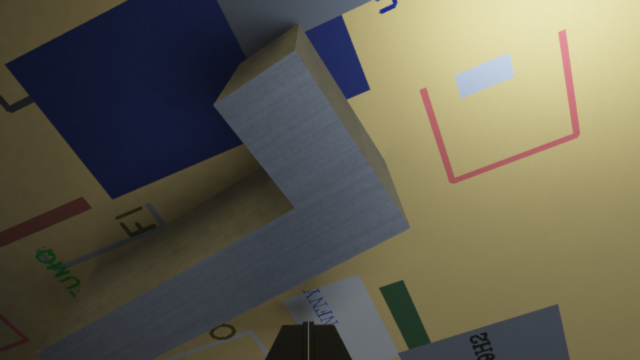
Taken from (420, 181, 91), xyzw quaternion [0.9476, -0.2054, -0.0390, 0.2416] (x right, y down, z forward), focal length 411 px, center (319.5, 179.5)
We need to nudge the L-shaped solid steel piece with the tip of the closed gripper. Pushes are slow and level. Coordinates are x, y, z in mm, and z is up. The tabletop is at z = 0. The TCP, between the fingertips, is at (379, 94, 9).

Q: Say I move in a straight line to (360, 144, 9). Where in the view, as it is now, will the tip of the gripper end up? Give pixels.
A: (147, 237)

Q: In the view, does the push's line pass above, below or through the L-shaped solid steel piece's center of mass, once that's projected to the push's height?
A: Below it

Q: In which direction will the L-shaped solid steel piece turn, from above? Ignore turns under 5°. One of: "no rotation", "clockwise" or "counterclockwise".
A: clockwise
